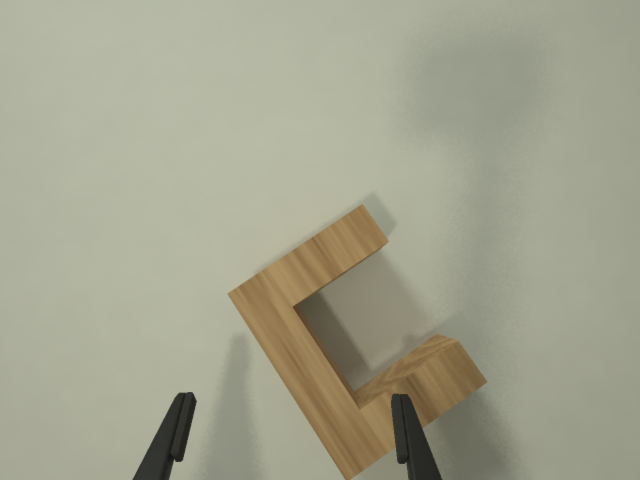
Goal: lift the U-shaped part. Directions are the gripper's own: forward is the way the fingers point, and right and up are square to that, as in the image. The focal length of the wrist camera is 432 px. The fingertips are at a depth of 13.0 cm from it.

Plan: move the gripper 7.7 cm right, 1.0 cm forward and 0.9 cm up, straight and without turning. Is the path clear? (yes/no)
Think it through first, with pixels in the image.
Path of the gripper's tip: (293, 396) to (549, 353)
Height above the table: 4.2 cm to 4.2 cm
Nothing is in the way.
Answer: yes

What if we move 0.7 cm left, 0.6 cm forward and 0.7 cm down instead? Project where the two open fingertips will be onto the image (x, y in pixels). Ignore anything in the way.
(181, 389) and (364, 390)

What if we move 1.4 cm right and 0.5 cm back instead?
(239, 413) and (441, 415)
